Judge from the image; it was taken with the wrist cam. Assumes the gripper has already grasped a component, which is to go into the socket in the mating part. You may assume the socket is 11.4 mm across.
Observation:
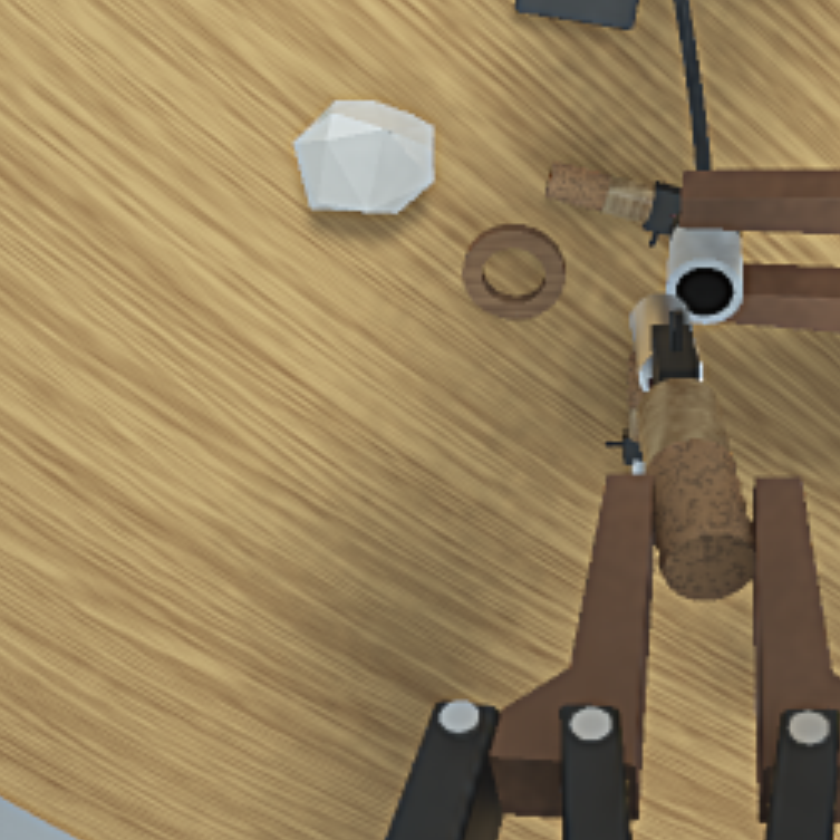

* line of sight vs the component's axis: 32°
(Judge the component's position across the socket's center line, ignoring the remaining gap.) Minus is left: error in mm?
-8.3 mm
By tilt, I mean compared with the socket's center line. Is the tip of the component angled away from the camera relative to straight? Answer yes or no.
yes
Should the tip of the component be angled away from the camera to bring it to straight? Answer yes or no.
no
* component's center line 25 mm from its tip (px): [674, 394]
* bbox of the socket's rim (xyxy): [675, 267, 733, 316]
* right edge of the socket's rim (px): [733, 293]
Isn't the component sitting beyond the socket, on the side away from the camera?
No
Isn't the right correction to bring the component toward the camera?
No
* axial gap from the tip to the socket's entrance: 12.2 mm
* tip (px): [659, 317]
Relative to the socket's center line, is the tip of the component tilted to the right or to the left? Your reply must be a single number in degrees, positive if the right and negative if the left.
-8
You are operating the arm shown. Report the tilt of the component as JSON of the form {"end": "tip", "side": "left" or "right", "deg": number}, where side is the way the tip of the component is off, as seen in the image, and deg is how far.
{"end": "tip", "side": "left", "deg": 8}
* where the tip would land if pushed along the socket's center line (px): [662, 282]
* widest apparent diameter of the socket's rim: 58 px
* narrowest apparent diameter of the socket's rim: 49 px
